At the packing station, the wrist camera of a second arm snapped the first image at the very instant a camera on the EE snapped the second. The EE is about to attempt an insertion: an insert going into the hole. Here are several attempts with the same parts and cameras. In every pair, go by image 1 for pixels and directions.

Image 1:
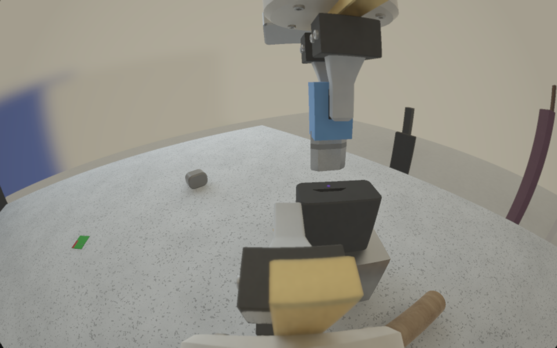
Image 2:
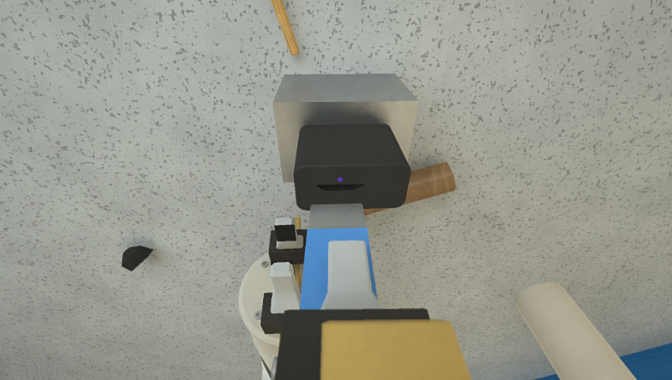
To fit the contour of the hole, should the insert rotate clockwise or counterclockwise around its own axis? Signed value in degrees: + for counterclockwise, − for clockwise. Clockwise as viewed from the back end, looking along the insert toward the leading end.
-1.4
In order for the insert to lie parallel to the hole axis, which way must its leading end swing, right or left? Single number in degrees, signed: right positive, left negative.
-1.7
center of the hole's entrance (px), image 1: (330, 189)
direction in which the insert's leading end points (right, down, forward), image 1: [0.06, 0.90, 0.43]

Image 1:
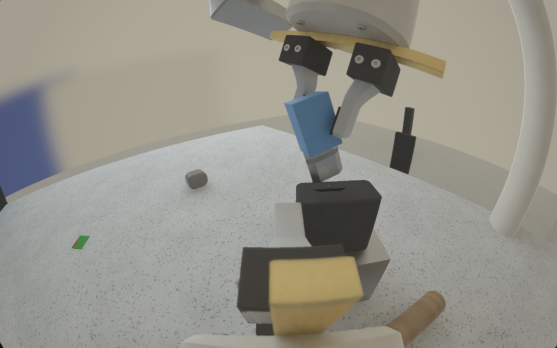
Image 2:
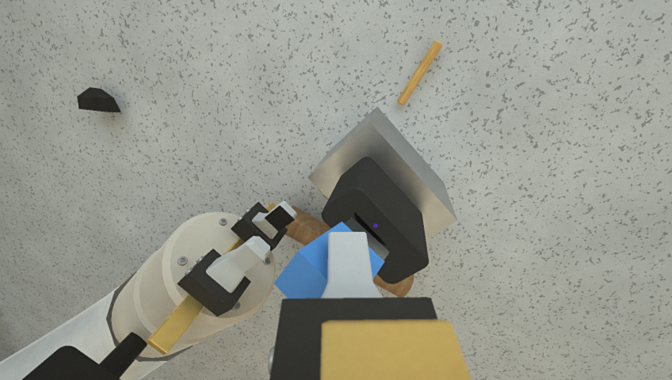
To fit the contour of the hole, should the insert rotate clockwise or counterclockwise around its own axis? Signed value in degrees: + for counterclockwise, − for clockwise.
-12.6
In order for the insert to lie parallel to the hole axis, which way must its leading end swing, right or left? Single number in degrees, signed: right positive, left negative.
-17.4
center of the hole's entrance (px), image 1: (330, 189)
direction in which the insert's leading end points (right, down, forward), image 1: [0.34, 0.84, 0.42]

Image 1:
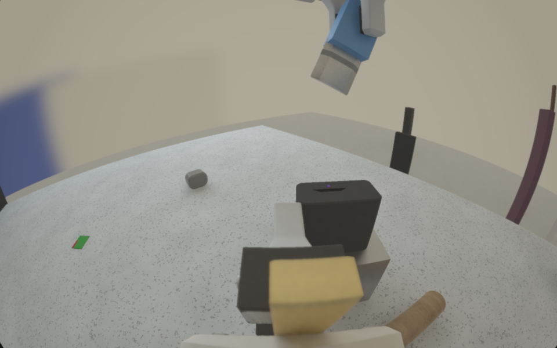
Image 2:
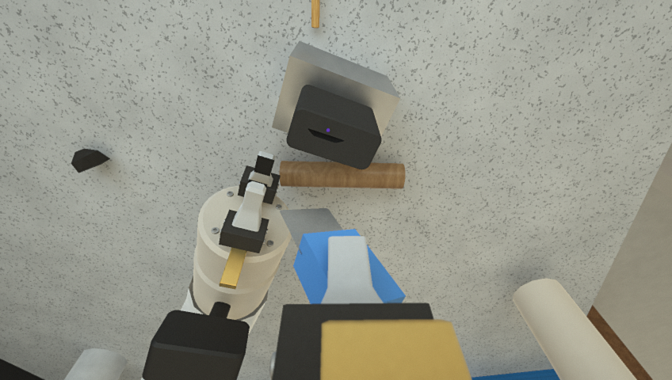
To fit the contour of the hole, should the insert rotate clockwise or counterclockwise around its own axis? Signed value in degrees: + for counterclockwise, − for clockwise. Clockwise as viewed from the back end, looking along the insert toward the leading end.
-2.0
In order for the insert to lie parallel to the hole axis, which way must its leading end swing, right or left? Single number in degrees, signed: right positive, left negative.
21.6
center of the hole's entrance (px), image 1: (330, 189)
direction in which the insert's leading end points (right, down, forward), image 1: [-0.39, 0.88, 0.27]

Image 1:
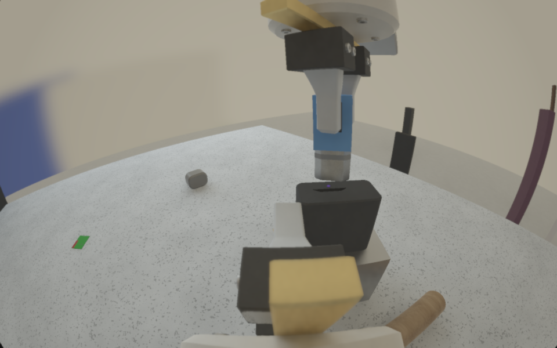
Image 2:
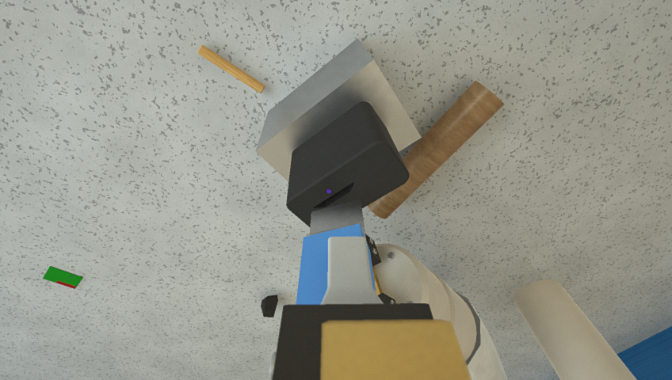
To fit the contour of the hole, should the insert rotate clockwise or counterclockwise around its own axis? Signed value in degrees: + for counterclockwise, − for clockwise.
18.5
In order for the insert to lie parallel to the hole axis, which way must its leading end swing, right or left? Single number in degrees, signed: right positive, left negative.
-2.7
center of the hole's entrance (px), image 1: (330, 189)
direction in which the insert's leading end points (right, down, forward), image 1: [0.06, 0.92, 0.39]

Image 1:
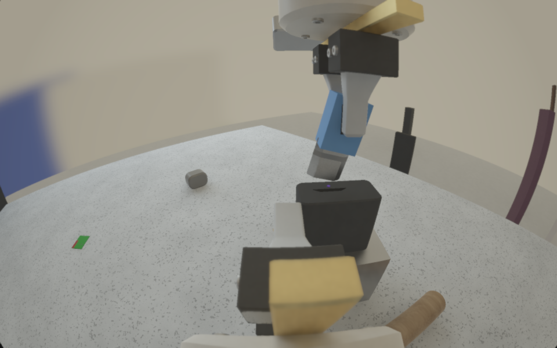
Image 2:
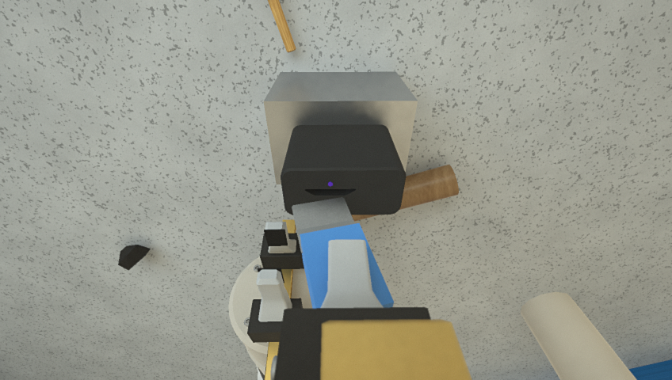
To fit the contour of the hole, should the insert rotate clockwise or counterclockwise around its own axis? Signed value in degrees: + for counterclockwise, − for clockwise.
0.1
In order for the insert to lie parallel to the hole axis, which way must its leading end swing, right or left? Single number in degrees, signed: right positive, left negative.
14.6
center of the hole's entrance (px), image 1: (330, 189)
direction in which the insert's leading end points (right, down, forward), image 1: [-0.22, 0.85, 0.48]

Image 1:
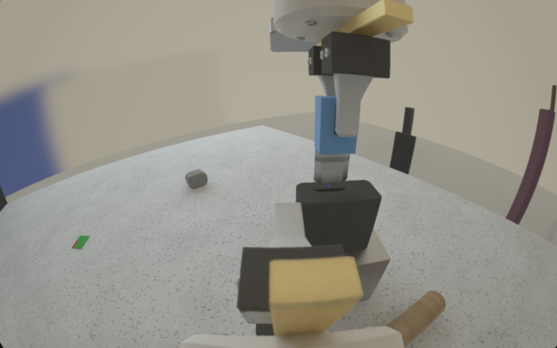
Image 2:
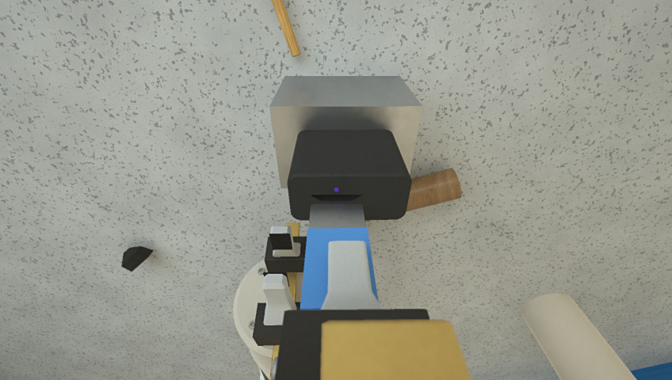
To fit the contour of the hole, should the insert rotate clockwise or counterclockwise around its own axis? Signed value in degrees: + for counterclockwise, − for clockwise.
0.0
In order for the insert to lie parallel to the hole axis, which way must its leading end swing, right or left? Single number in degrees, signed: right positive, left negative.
0.0
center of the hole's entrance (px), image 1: (330, 189)
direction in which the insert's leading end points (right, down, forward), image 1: [0.02, 0.90, 0.43]
